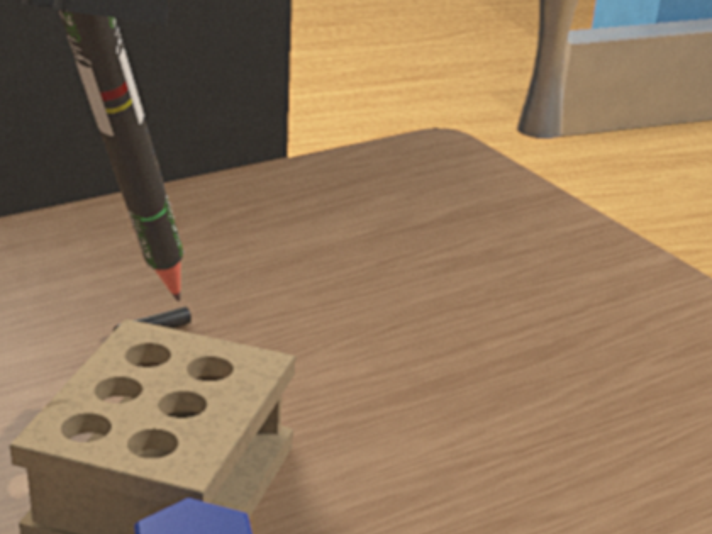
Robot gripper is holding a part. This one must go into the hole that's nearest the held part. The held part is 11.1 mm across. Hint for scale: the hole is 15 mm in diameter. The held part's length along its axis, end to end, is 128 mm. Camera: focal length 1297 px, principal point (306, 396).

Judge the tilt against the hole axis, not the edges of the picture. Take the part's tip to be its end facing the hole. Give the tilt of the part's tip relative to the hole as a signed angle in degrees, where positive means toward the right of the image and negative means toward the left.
+9.9°

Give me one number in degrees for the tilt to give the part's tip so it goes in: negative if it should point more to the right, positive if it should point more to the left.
+9.9°

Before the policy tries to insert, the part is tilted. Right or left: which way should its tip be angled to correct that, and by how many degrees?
Left, 9.9 degrees

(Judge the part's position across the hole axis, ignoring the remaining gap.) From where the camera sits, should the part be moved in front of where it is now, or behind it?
in front

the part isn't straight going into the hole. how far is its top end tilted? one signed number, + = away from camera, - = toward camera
-23.6°

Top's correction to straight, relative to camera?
23.6° away from the camera.

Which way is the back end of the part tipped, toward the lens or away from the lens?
Toward the lens
